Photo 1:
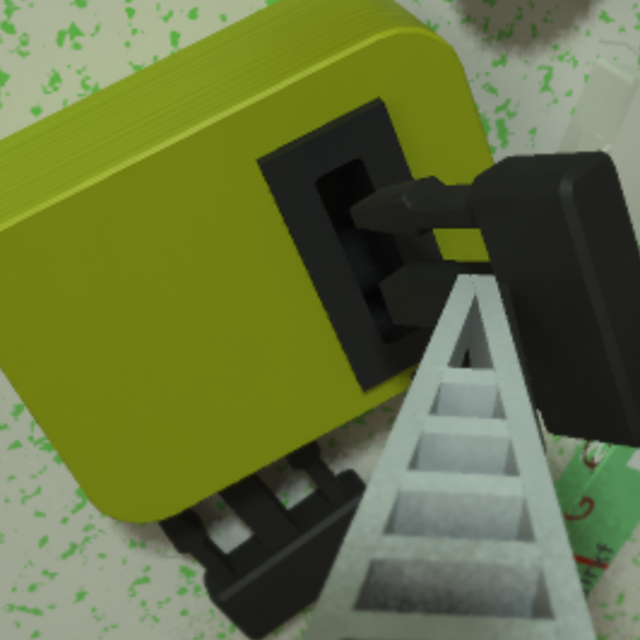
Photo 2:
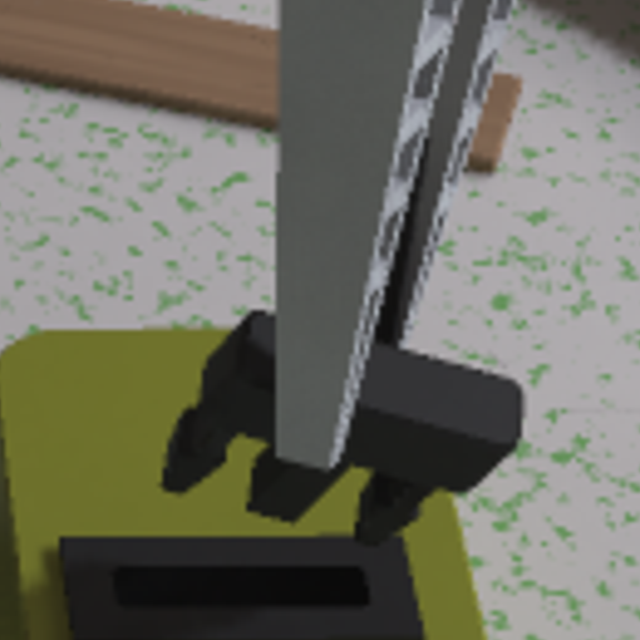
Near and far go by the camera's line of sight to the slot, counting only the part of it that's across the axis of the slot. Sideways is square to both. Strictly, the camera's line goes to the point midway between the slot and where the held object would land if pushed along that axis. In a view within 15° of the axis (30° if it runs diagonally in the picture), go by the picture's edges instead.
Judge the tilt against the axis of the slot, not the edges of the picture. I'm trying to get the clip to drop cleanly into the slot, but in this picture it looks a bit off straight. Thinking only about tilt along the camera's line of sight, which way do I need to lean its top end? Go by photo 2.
Away from the camera

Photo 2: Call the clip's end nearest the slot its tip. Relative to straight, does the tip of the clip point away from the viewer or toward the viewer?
away

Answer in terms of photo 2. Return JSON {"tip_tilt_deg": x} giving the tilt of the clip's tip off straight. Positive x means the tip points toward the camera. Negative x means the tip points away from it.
{"tip_tilt_deg": -26}

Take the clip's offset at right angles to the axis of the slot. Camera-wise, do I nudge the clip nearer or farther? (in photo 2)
nearer

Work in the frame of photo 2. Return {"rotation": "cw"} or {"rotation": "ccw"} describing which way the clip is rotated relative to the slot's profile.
{"rotation": "cw"}

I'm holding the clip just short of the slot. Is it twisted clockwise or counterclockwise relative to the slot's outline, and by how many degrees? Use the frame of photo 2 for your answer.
Clockwise, 9 degrees.

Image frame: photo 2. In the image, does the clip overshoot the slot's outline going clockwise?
Yes.

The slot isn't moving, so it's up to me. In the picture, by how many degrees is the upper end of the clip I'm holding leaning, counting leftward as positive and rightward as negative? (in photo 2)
-17°

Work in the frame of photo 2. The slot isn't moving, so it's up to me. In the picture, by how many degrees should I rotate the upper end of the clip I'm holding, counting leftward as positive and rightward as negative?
17°

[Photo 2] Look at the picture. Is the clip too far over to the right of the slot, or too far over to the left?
right

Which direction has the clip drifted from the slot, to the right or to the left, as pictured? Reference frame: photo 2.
It has drifted to the right.

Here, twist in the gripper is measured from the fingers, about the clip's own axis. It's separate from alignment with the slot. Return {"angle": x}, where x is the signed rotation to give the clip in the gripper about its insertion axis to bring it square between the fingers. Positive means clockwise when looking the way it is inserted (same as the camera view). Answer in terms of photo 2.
{"angle": 30}

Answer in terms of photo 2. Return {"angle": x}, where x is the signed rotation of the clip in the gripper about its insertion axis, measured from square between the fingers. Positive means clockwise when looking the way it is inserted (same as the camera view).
{"angle": -30}
